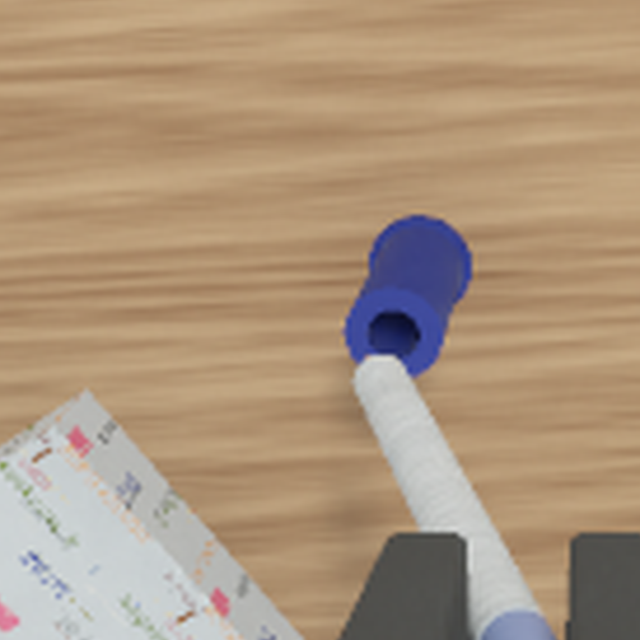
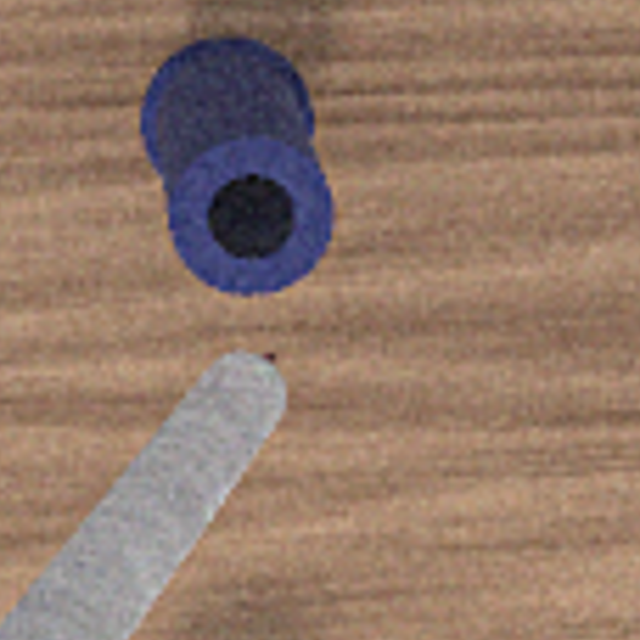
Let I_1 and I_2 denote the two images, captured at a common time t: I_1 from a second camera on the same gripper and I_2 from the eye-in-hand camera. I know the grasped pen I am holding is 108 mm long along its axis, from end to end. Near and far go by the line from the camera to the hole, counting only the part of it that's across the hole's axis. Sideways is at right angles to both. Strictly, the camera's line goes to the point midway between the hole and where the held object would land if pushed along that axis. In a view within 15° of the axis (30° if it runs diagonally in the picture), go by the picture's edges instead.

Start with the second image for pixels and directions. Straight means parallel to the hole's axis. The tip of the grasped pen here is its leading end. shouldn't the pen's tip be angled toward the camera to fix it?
yes
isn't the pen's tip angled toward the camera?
no
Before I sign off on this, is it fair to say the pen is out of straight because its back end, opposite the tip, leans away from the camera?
No
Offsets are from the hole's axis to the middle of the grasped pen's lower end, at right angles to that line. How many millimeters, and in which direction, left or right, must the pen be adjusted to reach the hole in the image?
1.6 mm, right
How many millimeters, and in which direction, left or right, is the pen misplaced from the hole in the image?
1.6 mm, left
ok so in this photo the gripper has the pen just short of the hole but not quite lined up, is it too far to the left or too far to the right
too far to the left
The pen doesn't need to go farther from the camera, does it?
No, it doesn't.
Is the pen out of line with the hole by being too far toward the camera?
No
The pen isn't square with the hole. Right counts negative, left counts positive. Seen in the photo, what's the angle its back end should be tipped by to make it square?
-18°
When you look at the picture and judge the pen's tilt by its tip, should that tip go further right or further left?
The tip should go further left.
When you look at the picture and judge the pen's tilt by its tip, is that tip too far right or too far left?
The tip is too far right.
